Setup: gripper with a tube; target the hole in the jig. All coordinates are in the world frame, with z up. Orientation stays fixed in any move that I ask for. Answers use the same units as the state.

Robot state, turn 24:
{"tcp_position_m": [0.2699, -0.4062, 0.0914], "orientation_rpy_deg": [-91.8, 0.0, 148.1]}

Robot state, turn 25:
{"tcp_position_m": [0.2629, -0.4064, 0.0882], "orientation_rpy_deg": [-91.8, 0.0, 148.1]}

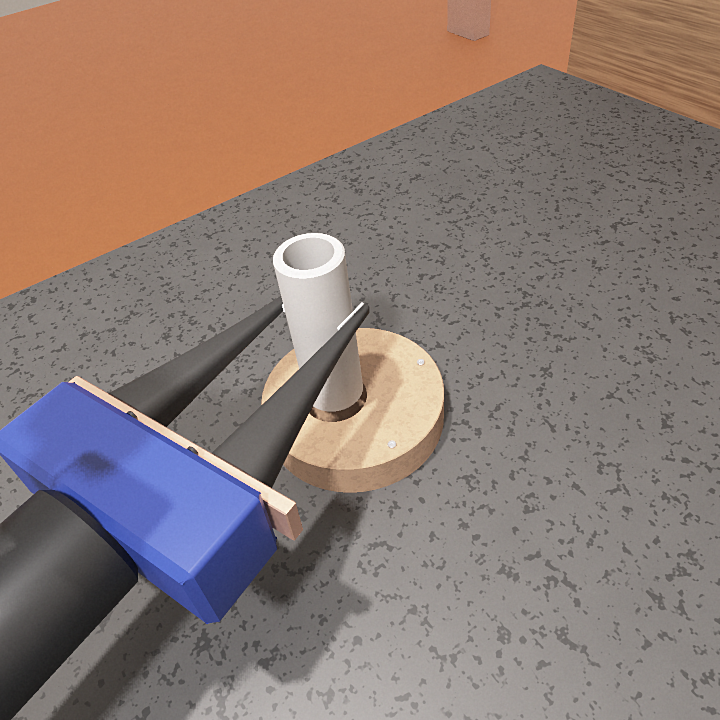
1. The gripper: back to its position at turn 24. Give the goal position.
[0.2699, -0.4062, 0.0914]
